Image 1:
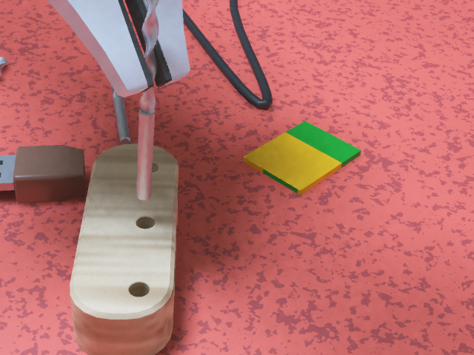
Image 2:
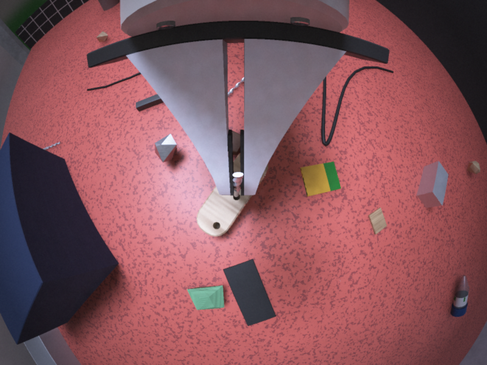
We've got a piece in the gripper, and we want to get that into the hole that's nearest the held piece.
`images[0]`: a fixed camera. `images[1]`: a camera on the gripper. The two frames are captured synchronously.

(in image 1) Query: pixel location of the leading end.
x=143, y=196
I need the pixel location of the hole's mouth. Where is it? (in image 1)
x=145, y=222
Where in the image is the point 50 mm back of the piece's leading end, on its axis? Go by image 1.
x=150, y=14
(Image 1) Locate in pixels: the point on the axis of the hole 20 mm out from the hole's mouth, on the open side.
x=144, y=159
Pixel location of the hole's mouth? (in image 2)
x=236, y=196
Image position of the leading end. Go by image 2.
x=236, y=194
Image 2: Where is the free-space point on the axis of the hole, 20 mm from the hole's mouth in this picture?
x=235, y=192
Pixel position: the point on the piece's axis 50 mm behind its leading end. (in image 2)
x=237, y=178
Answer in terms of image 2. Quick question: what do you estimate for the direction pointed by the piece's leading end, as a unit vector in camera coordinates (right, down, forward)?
[-0.05, 0.18, 0.98]
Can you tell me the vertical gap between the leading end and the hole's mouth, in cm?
0.81 cm
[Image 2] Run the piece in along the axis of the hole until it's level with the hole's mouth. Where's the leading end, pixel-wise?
x=236, y=195
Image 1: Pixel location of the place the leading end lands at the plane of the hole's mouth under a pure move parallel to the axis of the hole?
x=144, y=221
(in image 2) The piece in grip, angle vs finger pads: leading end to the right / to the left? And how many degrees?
Left, 2.8°
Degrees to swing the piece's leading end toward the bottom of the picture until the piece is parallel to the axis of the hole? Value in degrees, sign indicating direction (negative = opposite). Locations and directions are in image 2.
+1.4
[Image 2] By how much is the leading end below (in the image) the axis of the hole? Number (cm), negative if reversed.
-0.06
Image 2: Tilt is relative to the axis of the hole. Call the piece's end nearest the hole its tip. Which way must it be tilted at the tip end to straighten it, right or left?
right
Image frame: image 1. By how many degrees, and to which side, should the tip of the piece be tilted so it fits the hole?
2.6° to the right
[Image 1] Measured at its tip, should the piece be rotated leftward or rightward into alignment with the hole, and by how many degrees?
Rightward, 2.6°
